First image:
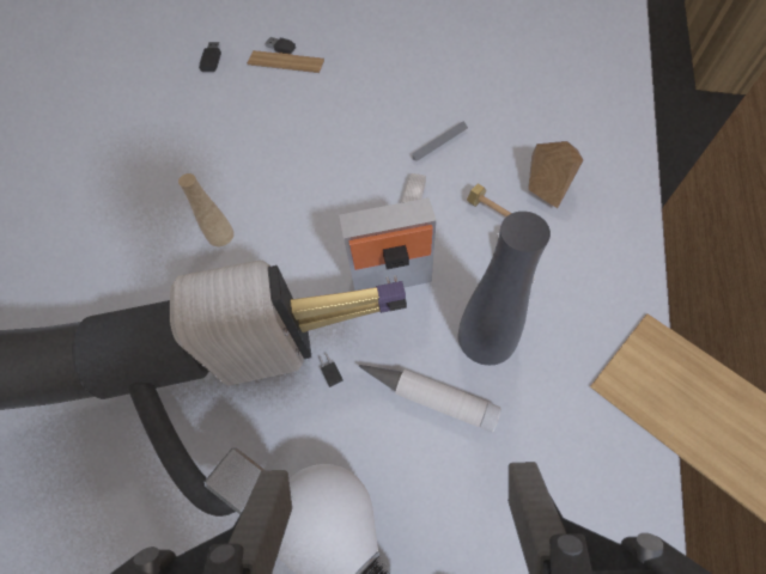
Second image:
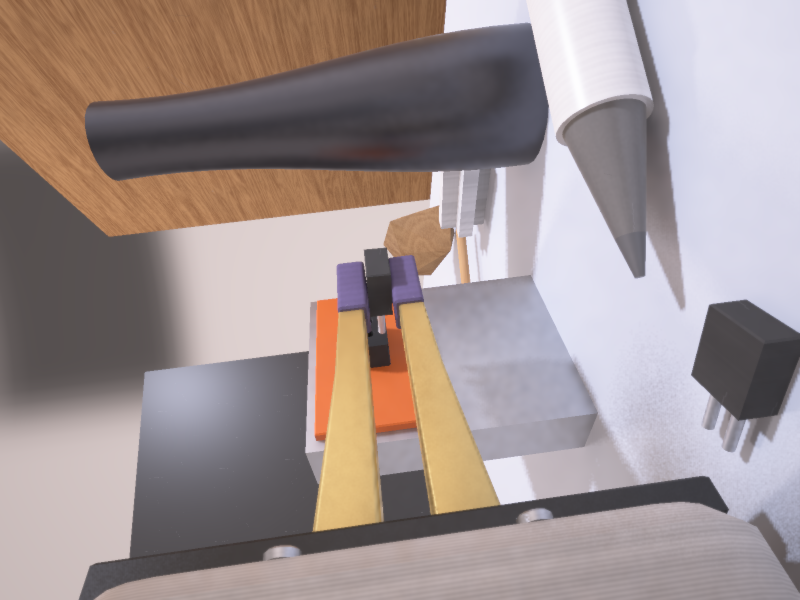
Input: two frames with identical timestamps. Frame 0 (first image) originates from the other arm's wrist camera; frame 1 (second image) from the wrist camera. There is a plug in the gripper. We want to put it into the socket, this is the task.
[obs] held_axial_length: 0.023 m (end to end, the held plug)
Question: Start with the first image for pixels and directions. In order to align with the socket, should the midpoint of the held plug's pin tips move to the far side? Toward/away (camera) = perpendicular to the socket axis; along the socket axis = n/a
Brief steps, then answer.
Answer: The first image: tip at (391, 276), socket at (397, 263)
The second image: tip at (381, 324), socket at (368, 327)
Let g be the gap along the axis, d the offset away from the first image's camera, and s the offset to the right in the first image
s ≈ -6.2 mm
In the first image it looks 7.3 mm out along the axis: 0.86 g + 0.51 d + 0.01 s = 7.3
In the second image it looks 3.8 mm across the axis (right is positive): 1.0 d - 0.05 s = 3.8
Solving: g = 6.5 mm, d = 3.5 mm
So: No
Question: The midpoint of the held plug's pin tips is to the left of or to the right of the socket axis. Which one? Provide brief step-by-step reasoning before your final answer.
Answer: Tip at (391, 276), socket at (397, 263)
Gap along the axis ≈ 6.5 mm
Pushed straight in, it lands at (389, 268)
Its miss has a component of 9.4 px left
Scale that way ≈ 1.5 px/mm
Offset = 9.4 / 1.5 = 6.3 mm
So: Left
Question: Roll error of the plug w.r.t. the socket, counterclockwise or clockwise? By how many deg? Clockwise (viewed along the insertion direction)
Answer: 0°
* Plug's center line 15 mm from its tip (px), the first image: (396, 296)
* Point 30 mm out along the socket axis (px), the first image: (407, 303)
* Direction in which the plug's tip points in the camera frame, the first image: [-0.21, -0.88, 0.43]
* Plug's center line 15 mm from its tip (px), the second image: (378, 285)
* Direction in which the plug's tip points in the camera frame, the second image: [0.02, 0.73, 0.69]
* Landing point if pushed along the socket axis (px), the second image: (383, 339)
